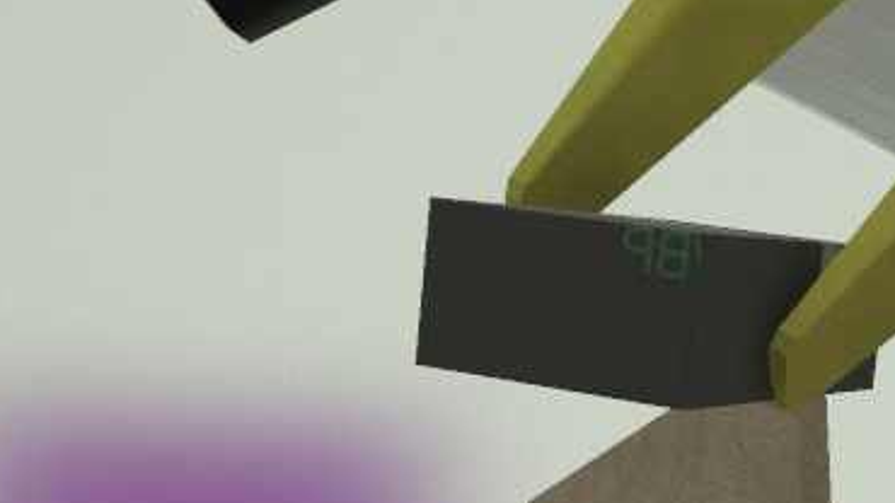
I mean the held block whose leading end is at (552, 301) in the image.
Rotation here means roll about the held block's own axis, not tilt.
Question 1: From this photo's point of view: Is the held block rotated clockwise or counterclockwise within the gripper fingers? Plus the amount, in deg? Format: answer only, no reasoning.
19° counterclockwise

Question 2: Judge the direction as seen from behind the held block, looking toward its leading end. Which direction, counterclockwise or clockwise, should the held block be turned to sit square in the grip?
Counterclockwise

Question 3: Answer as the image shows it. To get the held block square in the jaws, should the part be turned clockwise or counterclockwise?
Clockwise
